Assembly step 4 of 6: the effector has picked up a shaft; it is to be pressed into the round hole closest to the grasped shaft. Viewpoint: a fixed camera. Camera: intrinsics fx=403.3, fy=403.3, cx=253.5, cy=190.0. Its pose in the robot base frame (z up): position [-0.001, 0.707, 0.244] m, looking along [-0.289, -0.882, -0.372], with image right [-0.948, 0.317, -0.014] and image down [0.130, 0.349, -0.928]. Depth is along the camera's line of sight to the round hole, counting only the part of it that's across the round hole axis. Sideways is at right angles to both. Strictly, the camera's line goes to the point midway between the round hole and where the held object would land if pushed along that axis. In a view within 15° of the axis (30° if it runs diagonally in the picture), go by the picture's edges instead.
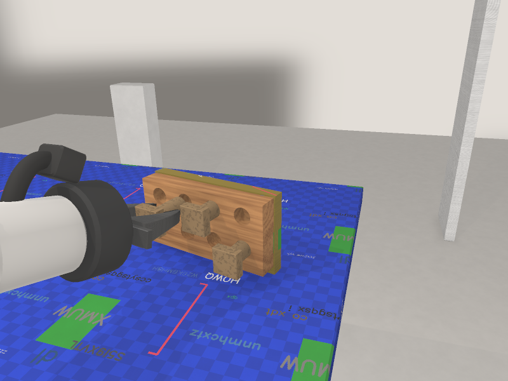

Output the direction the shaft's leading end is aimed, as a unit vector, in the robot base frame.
[-0.76, -0.65, 0.00]
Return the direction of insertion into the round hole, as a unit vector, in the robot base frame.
[-0.76, -0.65, 0.00]
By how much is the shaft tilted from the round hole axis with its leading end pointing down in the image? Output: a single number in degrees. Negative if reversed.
0
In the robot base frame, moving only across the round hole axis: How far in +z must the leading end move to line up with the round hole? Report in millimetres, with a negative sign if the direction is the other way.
0.0
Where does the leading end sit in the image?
(180, 204)
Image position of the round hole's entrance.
(184, 202)
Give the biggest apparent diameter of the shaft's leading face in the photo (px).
15 px
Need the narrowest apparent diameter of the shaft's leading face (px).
10 px
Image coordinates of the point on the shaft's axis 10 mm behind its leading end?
(174, 207)
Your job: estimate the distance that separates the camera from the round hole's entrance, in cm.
44.1 cm
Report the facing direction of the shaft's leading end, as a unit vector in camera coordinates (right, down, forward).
[0.52, -0.32, 0.79]
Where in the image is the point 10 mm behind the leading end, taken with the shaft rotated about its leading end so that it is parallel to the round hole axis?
(174, 207)
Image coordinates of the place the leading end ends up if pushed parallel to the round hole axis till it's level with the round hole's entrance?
(184, 202)
